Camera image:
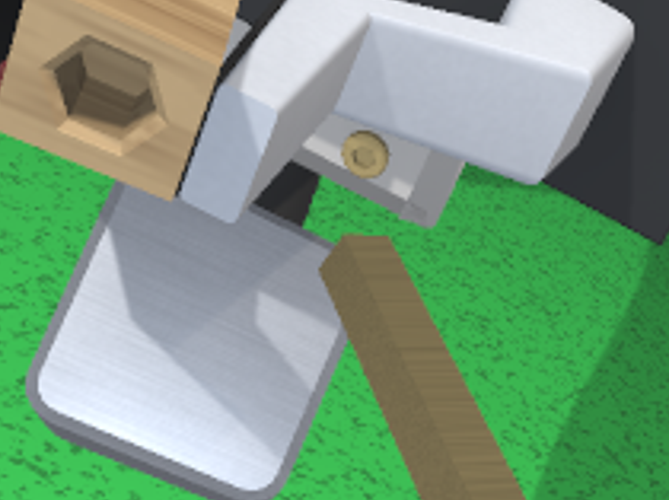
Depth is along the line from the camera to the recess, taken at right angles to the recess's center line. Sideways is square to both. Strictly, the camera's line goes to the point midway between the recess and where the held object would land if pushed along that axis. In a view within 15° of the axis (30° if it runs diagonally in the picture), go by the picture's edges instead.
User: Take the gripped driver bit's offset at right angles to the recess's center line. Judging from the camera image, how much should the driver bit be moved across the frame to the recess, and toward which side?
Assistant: 18.4 mm toward the left

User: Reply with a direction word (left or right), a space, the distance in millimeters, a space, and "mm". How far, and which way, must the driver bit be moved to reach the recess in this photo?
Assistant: left 18.4 mm

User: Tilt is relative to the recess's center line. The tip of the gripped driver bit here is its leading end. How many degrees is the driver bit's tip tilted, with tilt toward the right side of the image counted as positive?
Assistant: -16°

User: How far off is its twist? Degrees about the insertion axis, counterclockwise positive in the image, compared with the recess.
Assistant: +16

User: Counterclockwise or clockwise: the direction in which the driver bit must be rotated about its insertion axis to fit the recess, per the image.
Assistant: clockwise

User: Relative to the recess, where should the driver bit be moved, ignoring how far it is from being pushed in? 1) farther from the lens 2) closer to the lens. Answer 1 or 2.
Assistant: 2

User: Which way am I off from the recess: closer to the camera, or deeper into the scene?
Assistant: Deeper into the scene.
